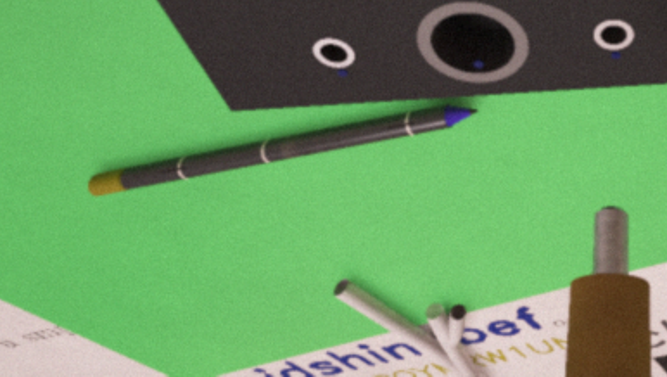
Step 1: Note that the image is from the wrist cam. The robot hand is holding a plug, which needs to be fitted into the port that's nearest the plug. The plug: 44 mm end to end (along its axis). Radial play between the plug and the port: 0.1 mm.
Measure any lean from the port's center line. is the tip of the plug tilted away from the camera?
no
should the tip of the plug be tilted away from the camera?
yes
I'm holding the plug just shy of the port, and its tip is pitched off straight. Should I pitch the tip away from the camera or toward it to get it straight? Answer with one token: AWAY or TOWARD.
AWAY
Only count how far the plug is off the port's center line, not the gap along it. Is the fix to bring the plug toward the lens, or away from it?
Toward the lens, 2.0 mm.
